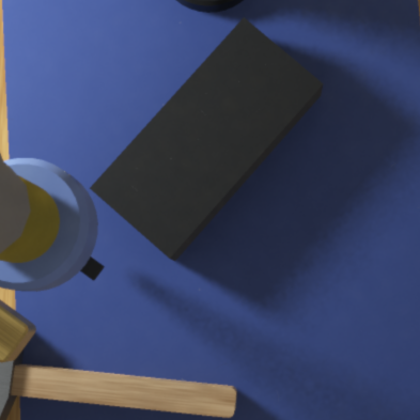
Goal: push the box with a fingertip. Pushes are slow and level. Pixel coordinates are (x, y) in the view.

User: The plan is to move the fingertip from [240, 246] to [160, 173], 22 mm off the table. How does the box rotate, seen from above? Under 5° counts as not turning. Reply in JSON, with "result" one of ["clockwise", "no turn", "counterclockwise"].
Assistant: {"result": "clockwise"}
